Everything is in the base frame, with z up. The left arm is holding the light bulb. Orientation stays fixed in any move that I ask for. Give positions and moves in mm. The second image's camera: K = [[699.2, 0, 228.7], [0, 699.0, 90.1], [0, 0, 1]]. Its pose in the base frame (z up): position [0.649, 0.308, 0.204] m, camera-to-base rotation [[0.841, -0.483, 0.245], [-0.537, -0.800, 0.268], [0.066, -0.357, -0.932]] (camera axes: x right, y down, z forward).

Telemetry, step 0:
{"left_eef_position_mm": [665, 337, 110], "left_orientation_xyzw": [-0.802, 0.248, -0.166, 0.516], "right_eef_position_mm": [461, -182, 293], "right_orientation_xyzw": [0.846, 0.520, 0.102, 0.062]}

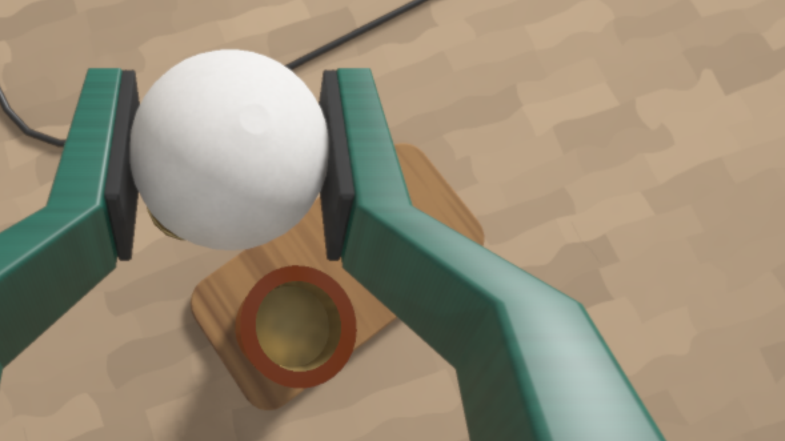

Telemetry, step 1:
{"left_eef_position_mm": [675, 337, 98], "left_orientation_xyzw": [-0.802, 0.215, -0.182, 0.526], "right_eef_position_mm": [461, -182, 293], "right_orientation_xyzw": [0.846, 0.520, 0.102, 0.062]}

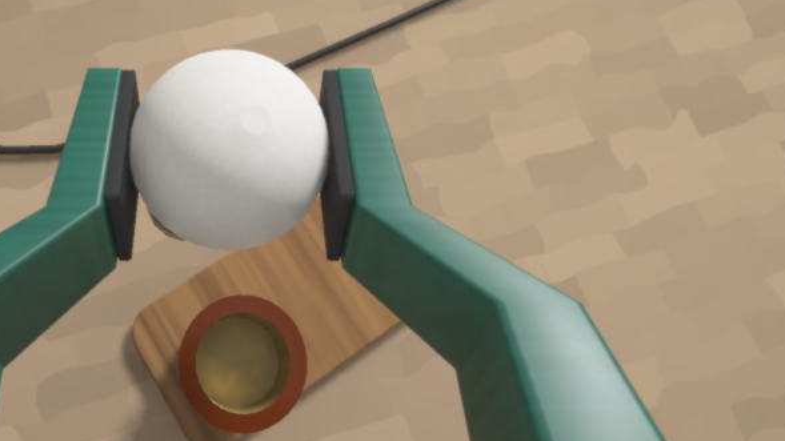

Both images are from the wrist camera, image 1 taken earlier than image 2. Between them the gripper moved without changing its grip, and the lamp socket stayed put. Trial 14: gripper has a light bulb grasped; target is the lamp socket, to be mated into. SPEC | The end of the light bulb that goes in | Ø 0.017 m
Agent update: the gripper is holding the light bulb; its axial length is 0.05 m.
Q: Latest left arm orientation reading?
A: [-0.802, 0.215, -0.182, 0.526]

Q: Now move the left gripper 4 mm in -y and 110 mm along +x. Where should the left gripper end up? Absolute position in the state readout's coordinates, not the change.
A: [785, 333, 98]
